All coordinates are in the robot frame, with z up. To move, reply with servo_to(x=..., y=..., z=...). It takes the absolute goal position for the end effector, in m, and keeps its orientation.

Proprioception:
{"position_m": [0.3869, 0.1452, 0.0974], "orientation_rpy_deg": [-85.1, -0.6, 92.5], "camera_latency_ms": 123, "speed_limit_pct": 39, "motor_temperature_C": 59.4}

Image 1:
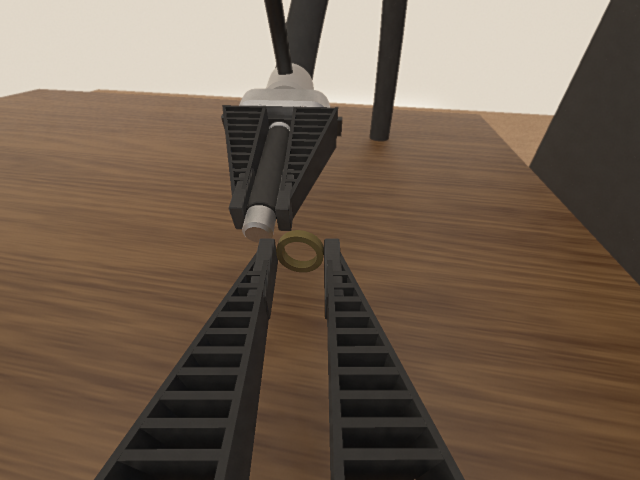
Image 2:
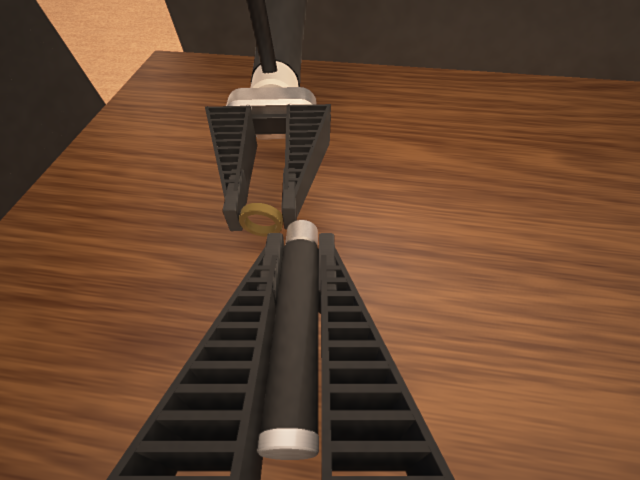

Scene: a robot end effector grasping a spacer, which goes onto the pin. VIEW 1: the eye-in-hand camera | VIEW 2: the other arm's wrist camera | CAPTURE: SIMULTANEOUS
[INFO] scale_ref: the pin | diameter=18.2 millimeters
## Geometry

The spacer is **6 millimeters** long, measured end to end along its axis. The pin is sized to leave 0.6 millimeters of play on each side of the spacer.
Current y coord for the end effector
0.1452
